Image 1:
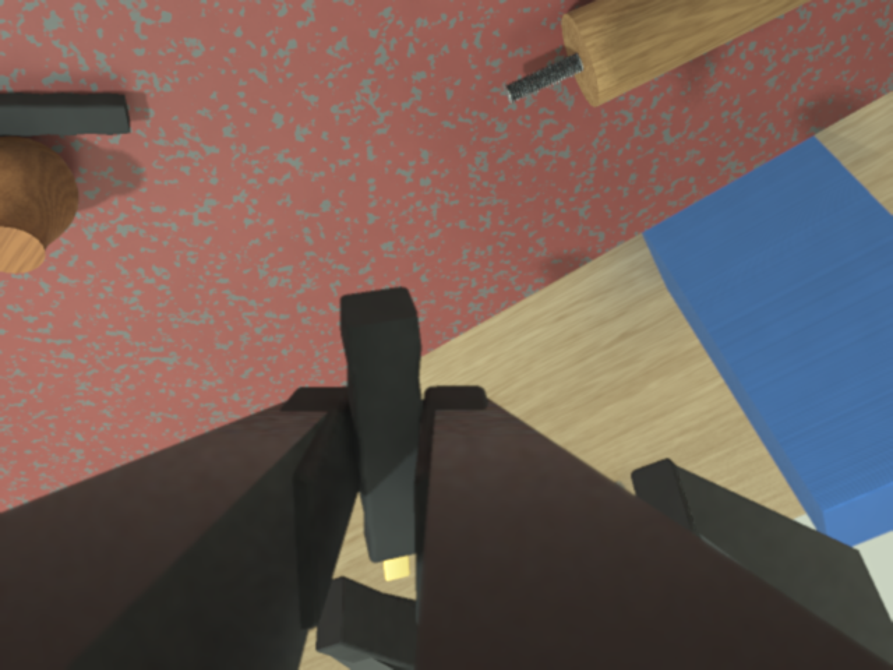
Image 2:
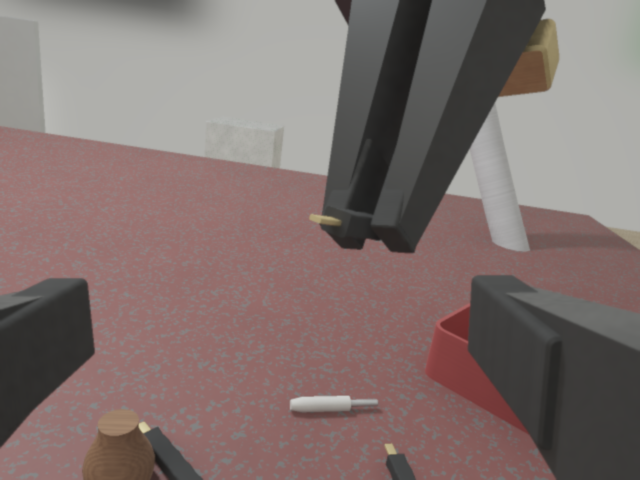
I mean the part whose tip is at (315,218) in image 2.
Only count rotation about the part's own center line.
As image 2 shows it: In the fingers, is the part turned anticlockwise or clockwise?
clockwise
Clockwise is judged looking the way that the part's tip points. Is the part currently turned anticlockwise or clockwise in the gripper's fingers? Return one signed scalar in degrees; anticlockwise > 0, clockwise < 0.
+15
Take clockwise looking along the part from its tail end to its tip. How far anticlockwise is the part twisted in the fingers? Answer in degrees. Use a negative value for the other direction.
+15
